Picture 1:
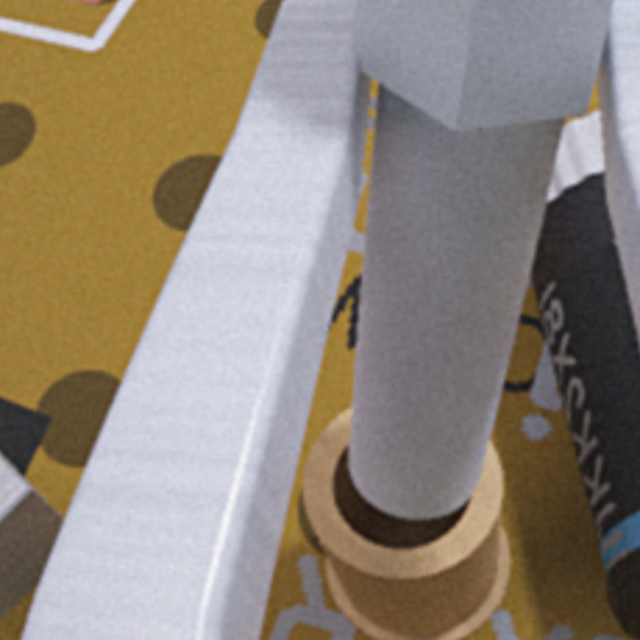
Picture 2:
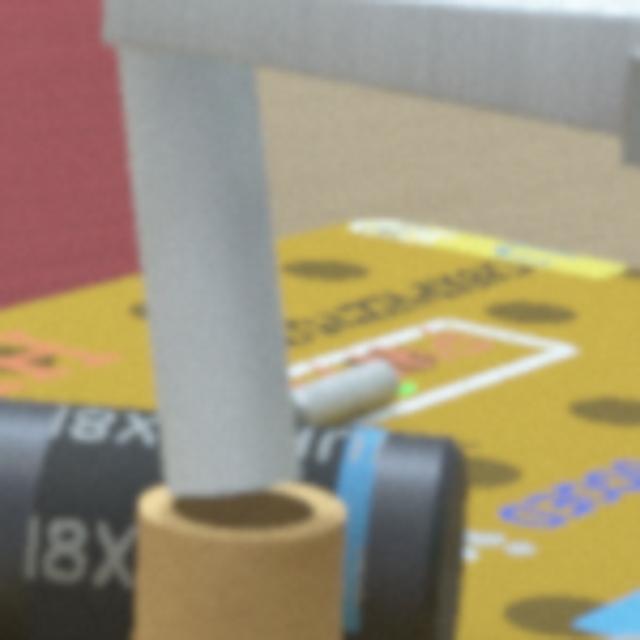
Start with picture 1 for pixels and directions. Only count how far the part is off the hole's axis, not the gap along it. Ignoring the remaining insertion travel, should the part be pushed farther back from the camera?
No.
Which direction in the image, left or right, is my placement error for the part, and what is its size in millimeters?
Right, 2.2 mm
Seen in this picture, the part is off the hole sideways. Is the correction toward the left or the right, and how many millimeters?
Toward the left, 2.2 mm
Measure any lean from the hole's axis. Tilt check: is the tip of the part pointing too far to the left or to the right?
left
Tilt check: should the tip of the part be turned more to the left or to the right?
right
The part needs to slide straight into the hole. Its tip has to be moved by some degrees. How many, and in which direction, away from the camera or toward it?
11 degrees, away from the camera.
